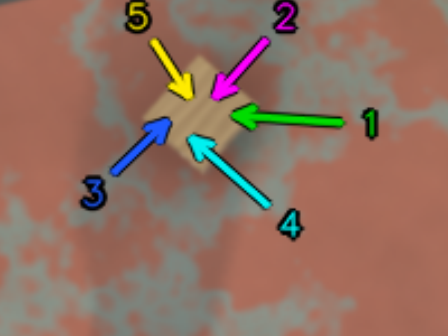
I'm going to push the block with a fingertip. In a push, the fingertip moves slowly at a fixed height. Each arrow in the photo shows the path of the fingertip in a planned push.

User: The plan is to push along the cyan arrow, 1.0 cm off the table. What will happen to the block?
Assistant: It slides, and turns clockwise by about 35° (seen from above).
